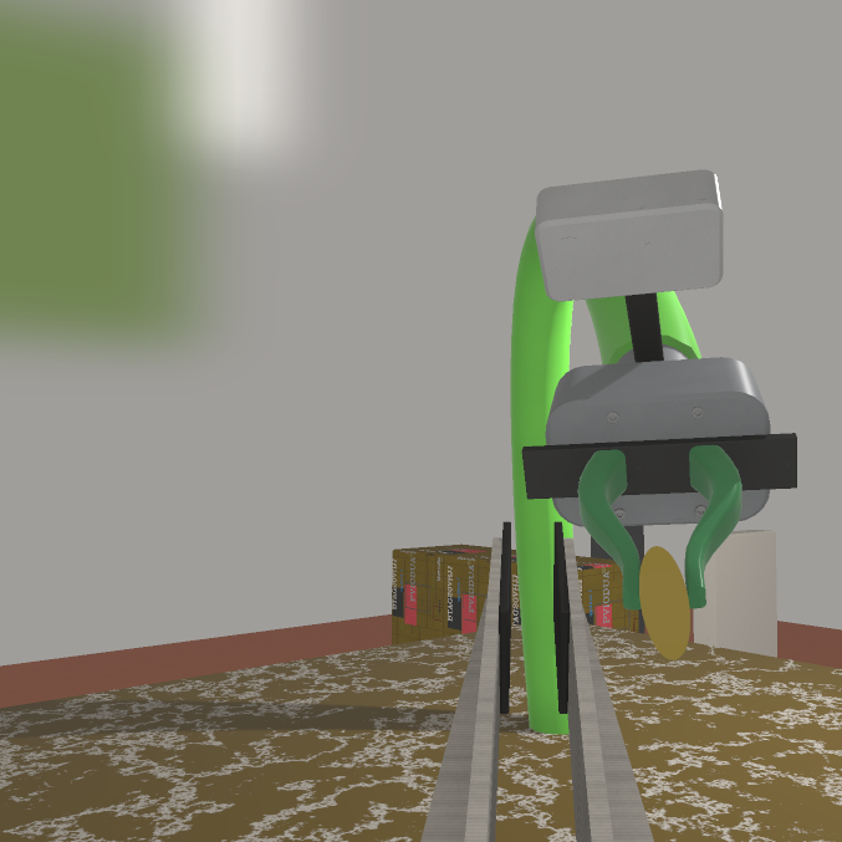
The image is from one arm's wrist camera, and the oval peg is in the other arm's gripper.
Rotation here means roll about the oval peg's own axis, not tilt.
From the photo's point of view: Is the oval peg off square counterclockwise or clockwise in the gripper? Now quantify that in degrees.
7 deg counterclockwise
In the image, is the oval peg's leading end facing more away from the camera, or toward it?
toward
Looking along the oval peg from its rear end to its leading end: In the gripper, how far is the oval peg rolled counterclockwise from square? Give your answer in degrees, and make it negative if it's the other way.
-7
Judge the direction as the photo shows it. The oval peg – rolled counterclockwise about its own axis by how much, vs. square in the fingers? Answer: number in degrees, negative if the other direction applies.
7
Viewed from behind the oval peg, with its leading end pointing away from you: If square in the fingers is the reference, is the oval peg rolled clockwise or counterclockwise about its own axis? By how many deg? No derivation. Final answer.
7 deg clockwise
